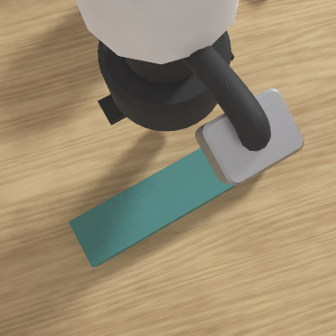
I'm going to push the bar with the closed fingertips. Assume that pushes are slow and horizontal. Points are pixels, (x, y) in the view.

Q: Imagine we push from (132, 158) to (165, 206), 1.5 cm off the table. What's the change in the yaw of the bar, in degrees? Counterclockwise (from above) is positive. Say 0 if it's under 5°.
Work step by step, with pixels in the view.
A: In the view, it goes mostly down.
The center of mass is at (173, 193).
The push's line passes left of the center of mass.
Pushing down, left of the center of mass, turns it counterclockwise.
Answer: 18
